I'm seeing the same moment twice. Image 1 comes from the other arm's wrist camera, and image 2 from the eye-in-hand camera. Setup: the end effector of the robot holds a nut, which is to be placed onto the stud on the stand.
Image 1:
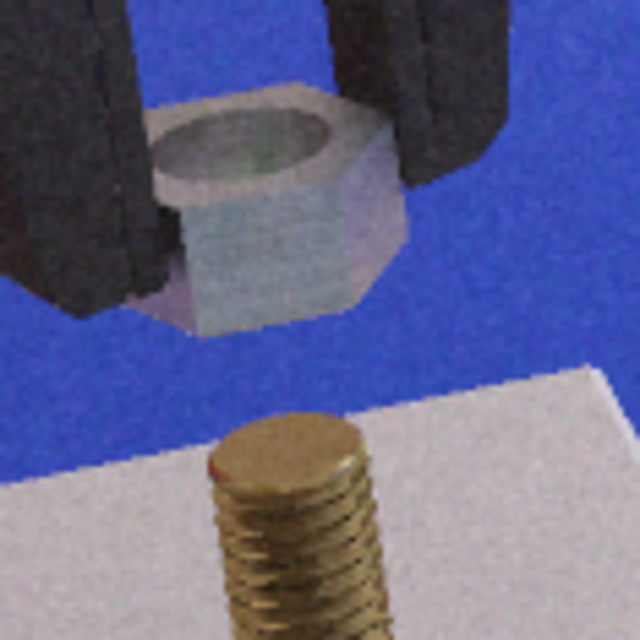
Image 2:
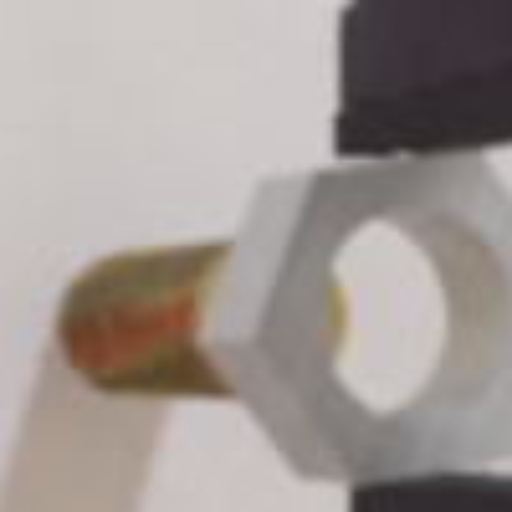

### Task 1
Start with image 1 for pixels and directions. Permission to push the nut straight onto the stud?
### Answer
Yes. It's lined up and straight, so slide it straight on.
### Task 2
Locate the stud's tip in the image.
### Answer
[286, 447]
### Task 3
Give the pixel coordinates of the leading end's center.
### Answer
[258, 272]
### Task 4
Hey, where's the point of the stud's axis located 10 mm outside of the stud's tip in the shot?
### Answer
[259, 262]
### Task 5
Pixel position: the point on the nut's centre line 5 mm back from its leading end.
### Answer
[244, 178]
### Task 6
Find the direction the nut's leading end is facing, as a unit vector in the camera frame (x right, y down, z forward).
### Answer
[0.08, 0.94, 0.32]
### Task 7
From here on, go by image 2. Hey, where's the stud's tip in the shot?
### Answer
[273, 317]
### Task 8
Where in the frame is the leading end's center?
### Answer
[353, 317]
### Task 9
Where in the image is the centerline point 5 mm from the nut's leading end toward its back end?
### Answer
[401, 315]
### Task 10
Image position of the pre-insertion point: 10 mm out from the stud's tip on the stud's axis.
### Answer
[359, 314]
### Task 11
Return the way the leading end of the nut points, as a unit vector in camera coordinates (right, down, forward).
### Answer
[-0.33, 0.09, 0.94]
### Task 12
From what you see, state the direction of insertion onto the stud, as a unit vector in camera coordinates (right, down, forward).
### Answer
[-0.33, 0.09, 0.94]
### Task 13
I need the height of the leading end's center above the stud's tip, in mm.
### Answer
9 mm
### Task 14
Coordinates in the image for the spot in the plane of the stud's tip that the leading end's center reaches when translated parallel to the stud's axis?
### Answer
[272, 320]
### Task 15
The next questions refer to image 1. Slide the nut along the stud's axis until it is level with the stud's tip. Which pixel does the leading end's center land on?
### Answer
[283, 447]
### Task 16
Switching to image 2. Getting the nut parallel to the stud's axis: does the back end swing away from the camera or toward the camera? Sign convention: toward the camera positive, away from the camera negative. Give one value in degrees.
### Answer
0
